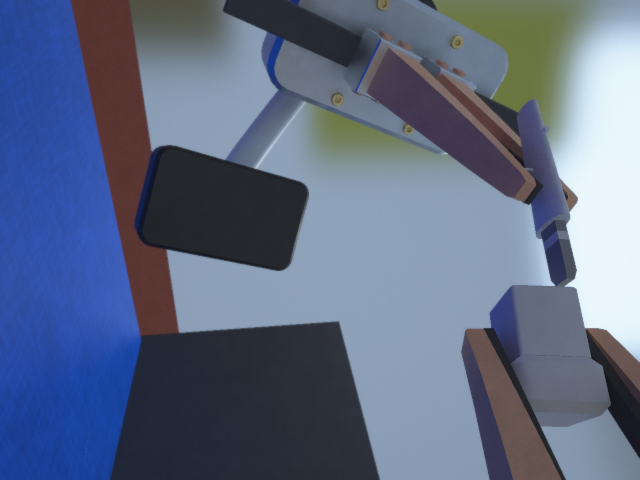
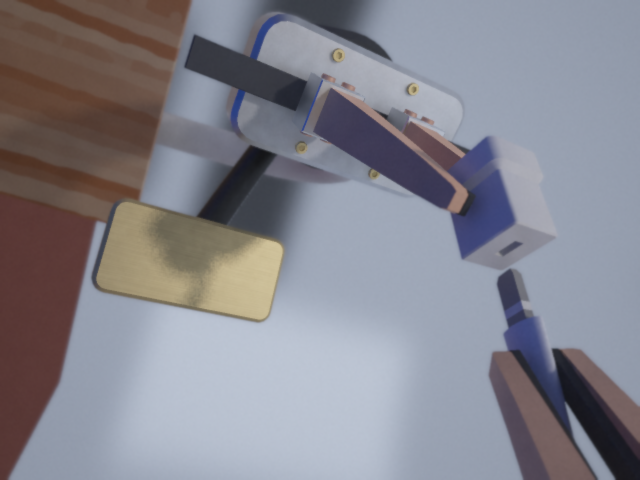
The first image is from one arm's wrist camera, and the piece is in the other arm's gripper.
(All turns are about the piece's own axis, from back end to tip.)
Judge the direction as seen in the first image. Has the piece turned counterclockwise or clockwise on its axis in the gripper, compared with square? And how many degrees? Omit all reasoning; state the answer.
21° counterclockwise

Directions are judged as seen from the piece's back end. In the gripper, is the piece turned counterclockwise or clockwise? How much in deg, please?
21° clockwise

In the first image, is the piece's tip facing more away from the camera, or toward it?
toward

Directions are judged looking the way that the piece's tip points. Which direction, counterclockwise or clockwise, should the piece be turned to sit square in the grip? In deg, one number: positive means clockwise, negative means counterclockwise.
-21
